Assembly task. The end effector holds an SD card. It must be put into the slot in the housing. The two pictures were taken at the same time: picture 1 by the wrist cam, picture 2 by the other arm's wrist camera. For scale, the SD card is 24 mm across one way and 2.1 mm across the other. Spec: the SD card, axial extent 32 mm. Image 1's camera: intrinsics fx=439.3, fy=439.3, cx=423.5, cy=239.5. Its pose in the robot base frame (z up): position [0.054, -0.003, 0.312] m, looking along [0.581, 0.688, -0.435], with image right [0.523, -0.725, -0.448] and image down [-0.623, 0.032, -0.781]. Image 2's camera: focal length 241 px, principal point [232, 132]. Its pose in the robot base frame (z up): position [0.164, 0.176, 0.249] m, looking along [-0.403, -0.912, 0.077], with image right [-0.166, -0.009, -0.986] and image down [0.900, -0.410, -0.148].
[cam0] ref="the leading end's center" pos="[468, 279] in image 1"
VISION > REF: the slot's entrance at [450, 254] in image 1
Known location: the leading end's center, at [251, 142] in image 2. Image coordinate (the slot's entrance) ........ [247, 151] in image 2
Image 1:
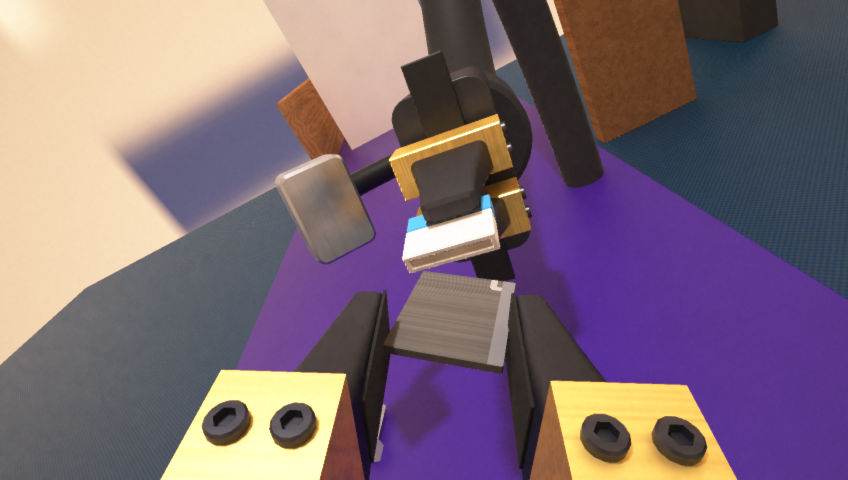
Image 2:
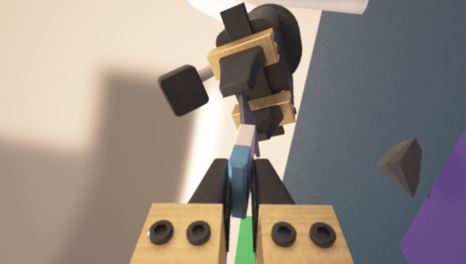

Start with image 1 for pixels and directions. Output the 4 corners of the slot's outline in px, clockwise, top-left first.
[409, 262], [490, 239], [492, 246], [412, 268]
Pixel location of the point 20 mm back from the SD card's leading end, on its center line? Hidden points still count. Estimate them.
[453, 324]
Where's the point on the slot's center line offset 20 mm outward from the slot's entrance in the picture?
[450, 300]
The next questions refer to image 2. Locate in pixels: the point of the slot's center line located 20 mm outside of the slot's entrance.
[253, 126]
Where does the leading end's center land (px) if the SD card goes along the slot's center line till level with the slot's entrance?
[246, 160]
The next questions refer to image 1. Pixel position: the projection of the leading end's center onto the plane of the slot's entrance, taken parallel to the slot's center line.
[466, 249]
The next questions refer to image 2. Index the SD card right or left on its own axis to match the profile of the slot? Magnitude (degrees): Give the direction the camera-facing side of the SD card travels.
right, 20°
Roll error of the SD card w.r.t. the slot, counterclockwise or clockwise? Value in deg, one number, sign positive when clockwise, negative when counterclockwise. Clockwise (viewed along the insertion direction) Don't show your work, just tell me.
20
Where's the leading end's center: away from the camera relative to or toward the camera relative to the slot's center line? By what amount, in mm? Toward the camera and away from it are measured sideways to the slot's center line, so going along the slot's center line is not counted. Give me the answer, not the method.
away, 5.0 mm
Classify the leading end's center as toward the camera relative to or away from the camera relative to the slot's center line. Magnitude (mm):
away, 5.0 mm
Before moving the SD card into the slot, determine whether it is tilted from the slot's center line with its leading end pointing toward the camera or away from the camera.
away
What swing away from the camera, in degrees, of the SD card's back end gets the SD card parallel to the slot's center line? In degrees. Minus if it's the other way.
6
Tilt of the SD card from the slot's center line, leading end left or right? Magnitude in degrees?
right, 13°
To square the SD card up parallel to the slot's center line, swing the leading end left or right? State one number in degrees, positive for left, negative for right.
13
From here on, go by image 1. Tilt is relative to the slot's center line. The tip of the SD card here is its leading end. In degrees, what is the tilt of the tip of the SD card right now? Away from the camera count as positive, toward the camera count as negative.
+9°
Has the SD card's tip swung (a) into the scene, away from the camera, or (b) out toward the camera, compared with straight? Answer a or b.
a
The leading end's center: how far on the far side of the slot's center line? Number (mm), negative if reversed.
-1.6
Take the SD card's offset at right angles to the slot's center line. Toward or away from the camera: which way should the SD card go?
Away from the camera
